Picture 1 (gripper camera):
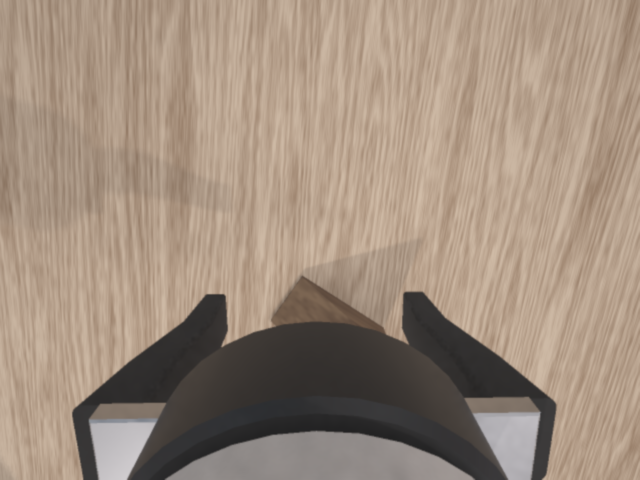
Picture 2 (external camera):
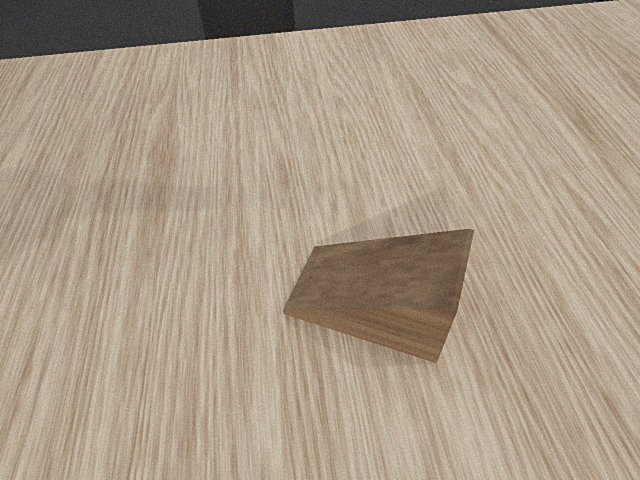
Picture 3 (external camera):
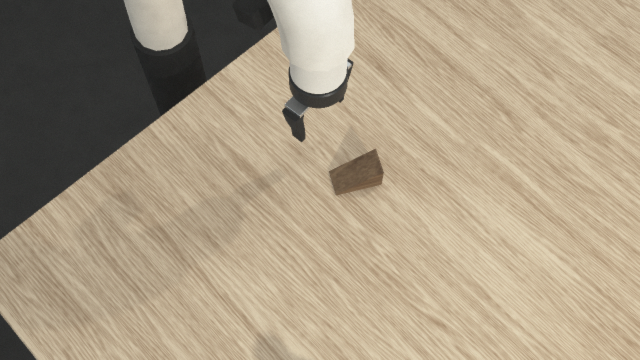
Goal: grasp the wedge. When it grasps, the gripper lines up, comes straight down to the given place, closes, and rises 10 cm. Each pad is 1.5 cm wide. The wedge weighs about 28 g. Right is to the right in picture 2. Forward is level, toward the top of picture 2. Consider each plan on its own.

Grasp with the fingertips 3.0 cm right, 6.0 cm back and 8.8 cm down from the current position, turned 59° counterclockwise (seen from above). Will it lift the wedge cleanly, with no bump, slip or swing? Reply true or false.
true

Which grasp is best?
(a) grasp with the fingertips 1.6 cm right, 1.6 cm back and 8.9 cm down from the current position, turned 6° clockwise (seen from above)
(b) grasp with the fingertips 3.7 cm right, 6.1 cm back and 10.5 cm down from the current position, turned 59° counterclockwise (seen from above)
(b)

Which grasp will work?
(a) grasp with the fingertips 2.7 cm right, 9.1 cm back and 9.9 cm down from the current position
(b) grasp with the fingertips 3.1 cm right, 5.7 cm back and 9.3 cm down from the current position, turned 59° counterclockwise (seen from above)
(b)

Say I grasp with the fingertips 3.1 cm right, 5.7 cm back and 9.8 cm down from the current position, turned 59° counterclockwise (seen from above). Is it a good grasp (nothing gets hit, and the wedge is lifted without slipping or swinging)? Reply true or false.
true

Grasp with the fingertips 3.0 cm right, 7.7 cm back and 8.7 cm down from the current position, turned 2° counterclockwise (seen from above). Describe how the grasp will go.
It slips out as the fingers close.

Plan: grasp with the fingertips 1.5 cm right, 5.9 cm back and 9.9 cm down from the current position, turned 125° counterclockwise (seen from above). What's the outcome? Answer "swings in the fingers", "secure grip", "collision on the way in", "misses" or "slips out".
collision on the way in

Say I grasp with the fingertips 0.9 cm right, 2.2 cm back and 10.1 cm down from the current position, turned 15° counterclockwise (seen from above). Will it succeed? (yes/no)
no

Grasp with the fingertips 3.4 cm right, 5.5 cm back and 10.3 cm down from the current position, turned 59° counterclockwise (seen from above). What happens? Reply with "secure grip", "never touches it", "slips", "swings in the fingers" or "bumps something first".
secure grip

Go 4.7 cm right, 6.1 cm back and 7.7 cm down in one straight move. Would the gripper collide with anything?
No.

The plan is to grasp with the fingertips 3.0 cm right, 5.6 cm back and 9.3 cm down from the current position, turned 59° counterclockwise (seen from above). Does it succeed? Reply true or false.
true
